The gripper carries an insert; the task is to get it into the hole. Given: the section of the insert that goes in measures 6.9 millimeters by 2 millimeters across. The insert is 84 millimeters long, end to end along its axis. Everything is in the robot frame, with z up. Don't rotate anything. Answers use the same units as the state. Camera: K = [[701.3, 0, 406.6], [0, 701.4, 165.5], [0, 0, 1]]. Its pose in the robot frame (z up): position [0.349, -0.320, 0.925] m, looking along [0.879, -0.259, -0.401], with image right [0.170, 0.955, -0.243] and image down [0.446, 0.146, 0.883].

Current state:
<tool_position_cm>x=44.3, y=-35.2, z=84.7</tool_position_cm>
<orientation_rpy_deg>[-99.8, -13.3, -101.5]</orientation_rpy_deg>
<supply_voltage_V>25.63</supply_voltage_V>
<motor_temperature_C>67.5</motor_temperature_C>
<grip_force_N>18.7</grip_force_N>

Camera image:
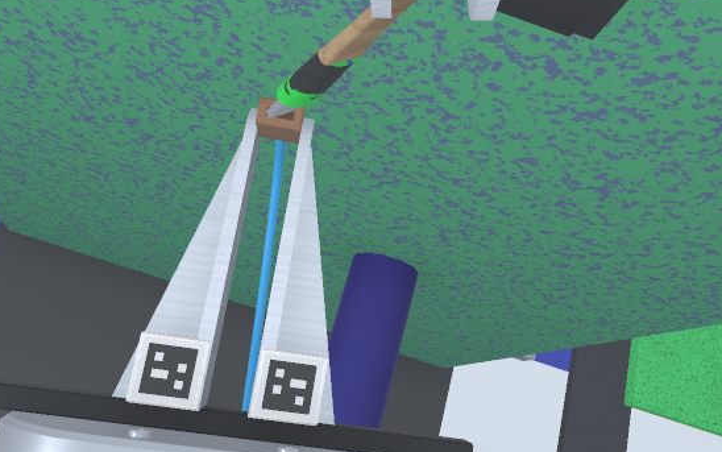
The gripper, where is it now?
x=44.3, y=-35.2, z=84.7
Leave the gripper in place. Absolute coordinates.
x=44.3, y=-35.2, z=84.7
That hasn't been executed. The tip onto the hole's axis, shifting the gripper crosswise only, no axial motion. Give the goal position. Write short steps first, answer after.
Now at x=44.3, y=-35.2, z=84.7
Move by x=0.0, y=0.0, z=-0.1
x: 44.3 + 0.0 = 44.3
y: -35.2 + 0.0 = -35.2
z: 84.7 - 0.1 = 84.6
=> x=44.3, y=-35.2, z=84.6
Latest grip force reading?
18.7 N
